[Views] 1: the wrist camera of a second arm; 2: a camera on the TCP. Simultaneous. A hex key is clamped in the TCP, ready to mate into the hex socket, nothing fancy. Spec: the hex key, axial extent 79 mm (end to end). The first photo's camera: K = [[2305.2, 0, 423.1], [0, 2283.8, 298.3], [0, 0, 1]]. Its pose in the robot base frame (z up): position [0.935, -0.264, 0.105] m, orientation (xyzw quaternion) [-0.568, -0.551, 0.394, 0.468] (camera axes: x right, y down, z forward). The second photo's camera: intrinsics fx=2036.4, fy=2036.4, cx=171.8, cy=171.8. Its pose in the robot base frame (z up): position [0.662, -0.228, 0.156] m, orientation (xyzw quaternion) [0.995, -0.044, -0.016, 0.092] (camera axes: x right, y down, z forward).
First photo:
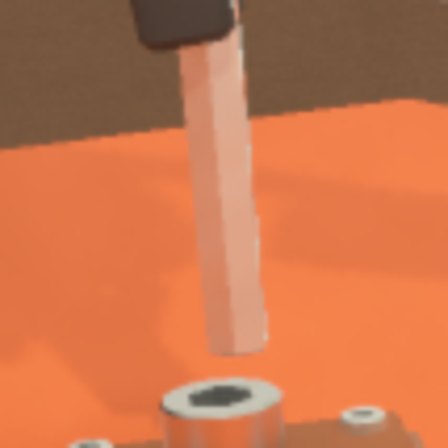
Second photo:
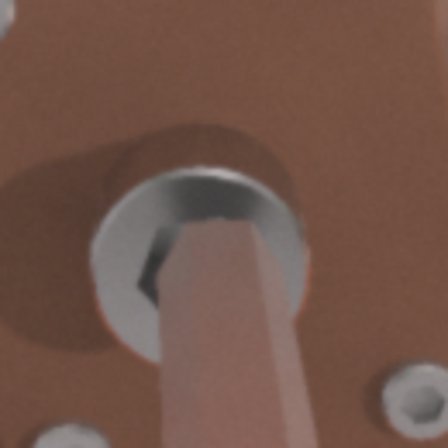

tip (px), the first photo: (238, 348)
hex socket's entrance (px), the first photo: (220, 396)
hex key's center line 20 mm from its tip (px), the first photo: (223, 193)
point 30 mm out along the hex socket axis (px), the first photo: (197, 165)
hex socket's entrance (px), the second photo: (200, 275)
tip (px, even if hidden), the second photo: (219, 269)
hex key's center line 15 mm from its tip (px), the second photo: (230, 361)
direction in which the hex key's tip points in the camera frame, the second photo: [-0.02, -0.31, 0.95]
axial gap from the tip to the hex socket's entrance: 6.5 mm
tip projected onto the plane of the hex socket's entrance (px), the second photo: (217, 235)
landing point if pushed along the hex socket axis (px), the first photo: (242, 397)

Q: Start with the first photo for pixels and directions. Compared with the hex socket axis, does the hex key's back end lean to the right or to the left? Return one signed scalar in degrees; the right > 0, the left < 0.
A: +0.1

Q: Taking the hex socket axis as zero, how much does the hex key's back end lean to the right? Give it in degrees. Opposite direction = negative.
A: +0.1

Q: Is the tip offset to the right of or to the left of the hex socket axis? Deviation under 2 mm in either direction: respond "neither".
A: right

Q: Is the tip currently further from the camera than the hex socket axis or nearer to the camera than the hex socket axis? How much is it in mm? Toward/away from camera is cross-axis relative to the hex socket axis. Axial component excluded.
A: 1.5 mm nearer

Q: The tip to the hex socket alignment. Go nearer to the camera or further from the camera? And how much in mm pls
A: 1.5 mm further

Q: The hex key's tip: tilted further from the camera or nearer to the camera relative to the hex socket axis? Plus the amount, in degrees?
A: 1.0° further

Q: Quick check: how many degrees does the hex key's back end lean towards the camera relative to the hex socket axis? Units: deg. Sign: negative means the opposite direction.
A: +1.0

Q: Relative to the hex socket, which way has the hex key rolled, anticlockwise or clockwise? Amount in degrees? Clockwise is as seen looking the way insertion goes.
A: 9.4° clockwise

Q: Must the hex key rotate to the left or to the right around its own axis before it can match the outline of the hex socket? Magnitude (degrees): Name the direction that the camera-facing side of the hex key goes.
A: 9.4° right
